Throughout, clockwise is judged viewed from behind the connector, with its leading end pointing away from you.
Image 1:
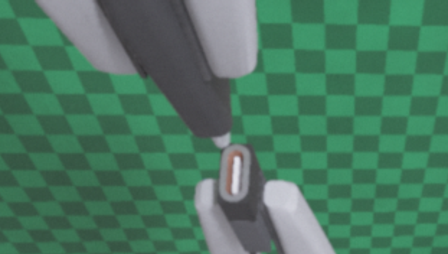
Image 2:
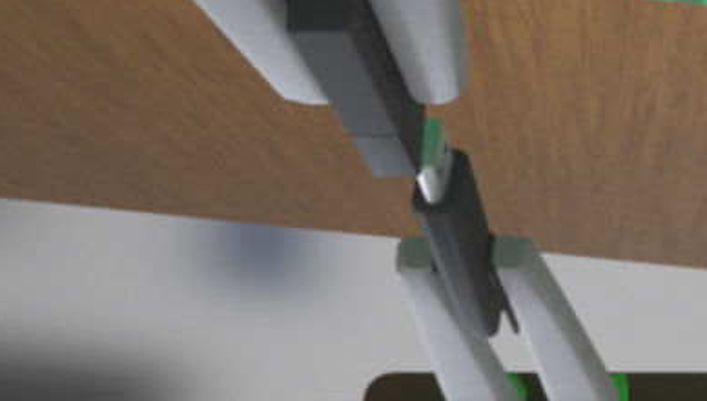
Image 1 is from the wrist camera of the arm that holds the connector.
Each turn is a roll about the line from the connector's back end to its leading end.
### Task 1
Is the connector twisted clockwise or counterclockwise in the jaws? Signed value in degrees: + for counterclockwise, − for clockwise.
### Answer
6
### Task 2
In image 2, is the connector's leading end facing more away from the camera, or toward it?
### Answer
toward
